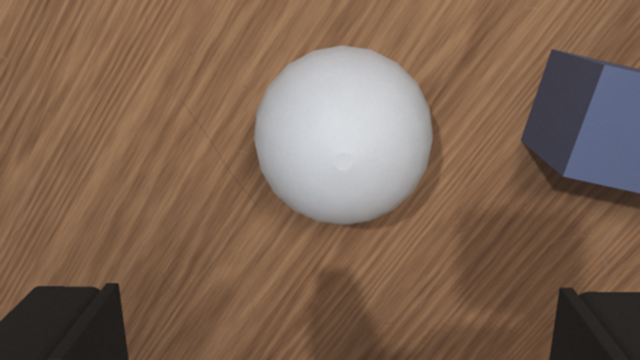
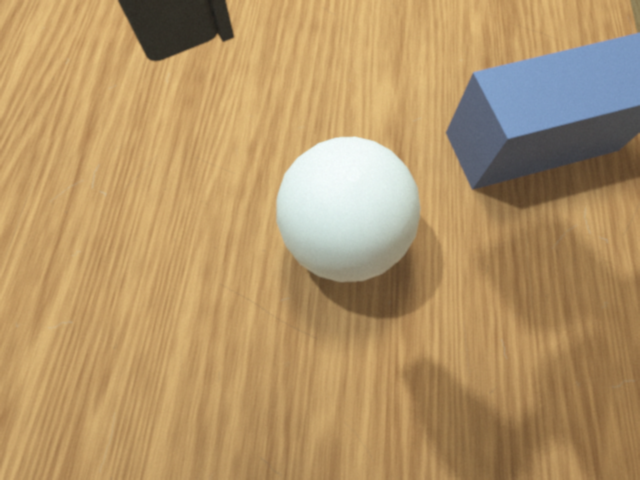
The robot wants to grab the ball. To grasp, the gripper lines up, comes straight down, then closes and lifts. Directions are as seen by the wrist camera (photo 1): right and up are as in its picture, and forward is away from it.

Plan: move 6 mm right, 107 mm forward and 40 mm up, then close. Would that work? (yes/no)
no
